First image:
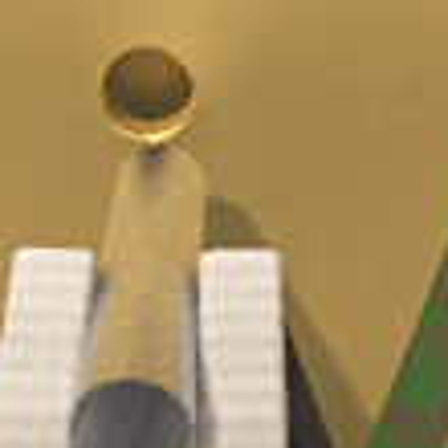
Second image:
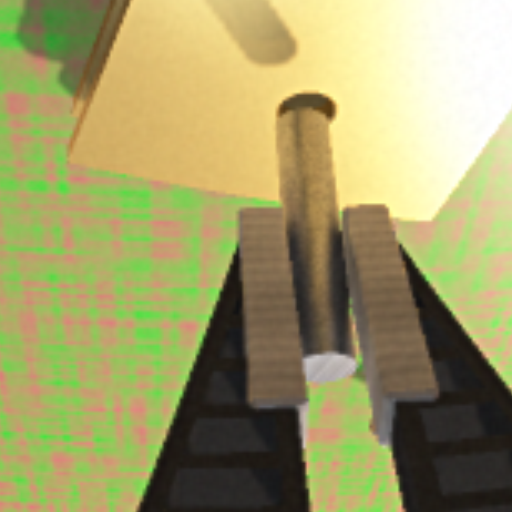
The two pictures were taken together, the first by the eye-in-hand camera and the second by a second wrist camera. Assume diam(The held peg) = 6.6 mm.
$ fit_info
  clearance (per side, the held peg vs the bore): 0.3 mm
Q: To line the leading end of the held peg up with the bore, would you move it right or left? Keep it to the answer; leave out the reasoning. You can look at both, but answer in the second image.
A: right
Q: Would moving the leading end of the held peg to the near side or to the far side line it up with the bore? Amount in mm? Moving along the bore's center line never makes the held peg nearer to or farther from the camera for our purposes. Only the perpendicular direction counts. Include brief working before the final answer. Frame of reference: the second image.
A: The second image: leading end at [301, 125], bore at [307, 112]
The first image: leading end at [161, 185], bore at [146, 93]
Let g be the gap along the axis, d the offset away from the second image's camera, and s the offset to the right in the second image
s ≈ -0.8 mm
In the second image it looks 1.7 mm out along the axis: 0.76 g + 0.65 d = 1.7
In the first image it looks 6.6 mm out along the axis: 0.34 g - 0.9 d + 0.28 s = 6.6
Solving: g = 6.6 mm, d = -5.1 mm
Answer: far side, 5.1 mm
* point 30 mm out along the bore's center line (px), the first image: [116, 260]
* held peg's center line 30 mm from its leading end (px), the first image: [135, 390]
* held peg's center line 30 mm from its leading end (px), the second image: [321, 334]
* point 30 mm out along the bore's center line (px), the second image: [326, 306]
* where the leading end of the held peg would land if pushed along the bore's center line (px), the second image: [298, 86]
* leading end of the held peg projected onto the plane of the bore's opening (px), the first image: [165, 153]
